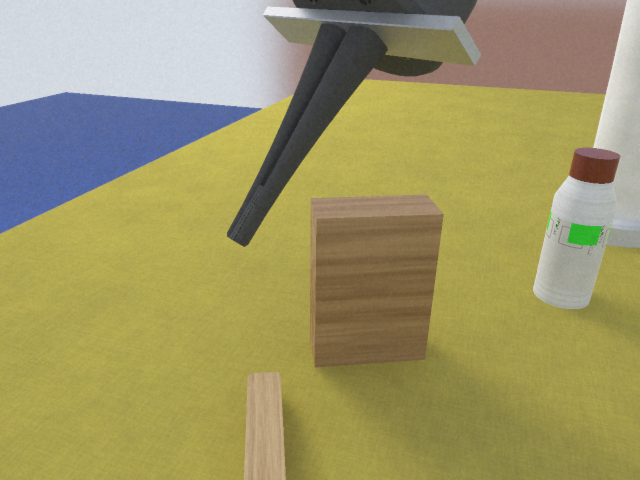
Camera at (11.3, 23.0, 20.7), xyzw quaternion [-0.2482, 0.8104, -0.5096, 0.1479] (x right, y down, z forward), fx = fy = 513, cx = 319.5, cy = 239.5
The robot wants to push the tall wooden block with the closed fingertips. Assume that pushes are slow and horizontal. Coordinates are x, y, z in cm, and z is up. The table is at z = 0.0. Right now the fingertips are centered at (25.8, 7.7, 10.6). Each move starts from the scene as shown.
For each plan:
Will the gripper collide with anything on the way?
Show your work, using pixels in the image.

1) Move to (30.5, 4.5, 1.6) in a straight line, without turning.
Path of the gripper's tip: (235, 241) to (223, 334)
Height above the table: 10.6 cm to 1.6 cm
After 7.4 cm, a finger hits the tall wooden block at (312, 202).
Answer: Yes.

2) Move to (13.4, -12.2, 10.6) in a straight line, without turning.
Path of the gripper's tip: (235, 241) to (601, 176)
Height above the table: 10.6 cm to 10.6 cm
Nothing is in the way.
Answer: No.

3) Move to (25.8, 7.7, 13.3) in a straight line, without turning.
Path of the gripper's tip: (235, 241) to (232, 184)
Height above the table: 10.6 cm to 13.3 cm
Nothing is in the way.
Answer: No.

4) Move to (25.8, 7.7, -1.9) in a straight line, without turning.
Path of the gripper's tip: (235, 241) to (248, 443)
Height above the table: 10.6 cm to -1.9 cm
After 6.2 cm, a finger hits the tall wooden block at (316, 218).
Answer: Yes.

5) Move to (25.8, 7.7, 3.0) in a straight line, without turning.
Path of the gripper's tip: (235, 241) to (244, 373)
Height above the table: 10.6 cm to 3.0 cm
After 6.4 cm, a finger hits the tall wooden block at (316, 219).
Answer: Yes.
